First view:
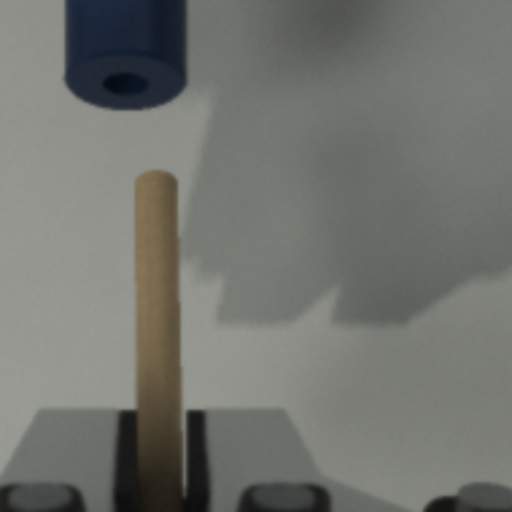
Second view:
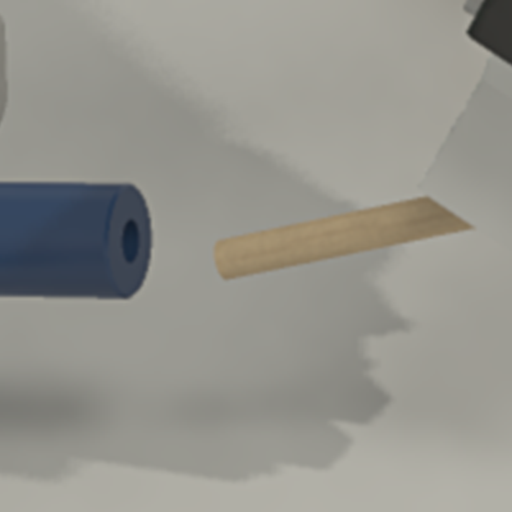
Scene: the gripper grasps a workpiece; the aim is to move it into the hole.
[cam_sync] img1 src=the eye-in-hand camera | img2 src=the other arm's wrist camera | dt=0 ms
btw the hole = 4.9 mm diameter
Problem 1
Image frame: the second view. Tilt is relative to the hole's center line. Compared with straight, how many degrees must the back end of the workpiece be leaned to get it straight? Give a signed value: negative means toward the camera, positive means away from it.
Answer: +3°
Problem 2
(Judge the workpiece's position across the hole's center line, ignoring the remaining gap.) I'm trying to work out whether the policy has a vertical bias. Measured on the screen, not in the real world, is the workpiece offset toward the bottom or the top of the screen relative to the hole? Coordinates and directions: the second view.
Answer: Bottom
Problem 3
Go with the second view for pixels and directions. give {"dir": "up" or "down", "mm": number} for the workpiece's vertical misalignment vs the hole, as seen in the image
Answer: {"dir": "down", "mm": 2}
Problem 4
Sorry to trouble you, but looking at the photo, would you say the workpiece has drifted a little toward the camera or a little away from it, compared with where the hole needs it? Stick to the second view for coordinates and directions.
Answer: away
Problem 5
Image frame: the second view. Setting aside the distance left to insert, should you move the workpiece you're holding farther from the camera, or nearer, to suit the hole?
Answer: Nearer
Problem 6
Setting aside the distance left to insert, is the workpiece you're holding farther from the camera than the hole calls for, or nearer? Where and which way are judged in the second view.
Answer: Farther
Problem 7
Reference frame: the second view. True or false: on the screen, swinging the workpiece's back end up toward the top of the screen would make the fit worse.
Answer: True
